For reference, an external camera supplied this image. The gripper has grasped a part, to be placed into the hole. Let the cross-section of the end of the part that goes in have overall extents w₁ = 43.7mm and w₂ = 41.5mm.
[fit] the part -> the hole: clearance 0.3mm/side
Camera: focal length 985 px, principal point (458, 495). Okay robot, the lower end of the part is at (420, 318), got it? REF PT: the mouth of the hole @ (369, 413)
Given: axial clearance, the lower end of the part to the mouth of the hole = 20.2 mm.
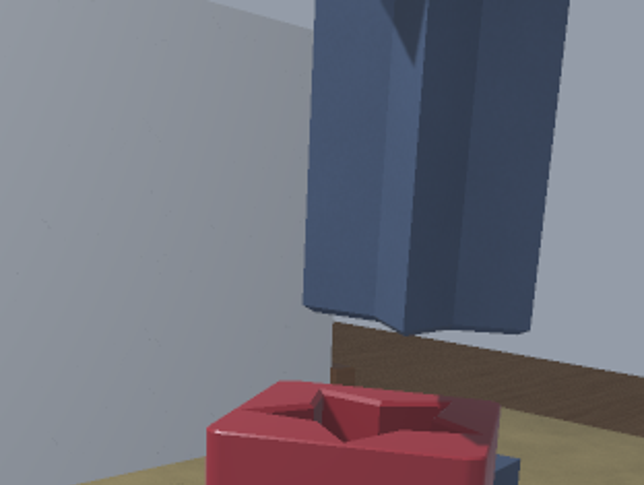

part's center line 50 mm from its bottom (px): (442, 40)
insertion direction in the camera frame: [-0.09, 0.95, 0.29]
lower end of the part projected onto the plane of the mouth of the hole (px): (412, 418)
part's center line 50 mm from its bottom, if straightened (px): (440, 41)
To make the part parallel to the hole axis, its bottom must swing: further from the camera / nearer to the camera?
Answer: nearer
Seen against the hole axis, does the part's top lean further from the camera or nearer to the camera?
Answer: nearer
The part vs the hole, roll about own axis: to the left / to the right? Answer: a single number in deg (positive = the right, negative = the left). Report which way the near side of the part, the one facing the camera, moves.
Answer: 0
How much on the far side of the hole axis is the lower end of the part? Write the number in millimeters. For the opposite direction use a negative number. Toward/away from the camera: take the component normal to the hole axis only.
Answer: -1.5
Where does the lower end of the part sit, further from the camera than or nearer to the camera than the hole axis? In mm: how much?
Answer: nearer, 1.5 mm
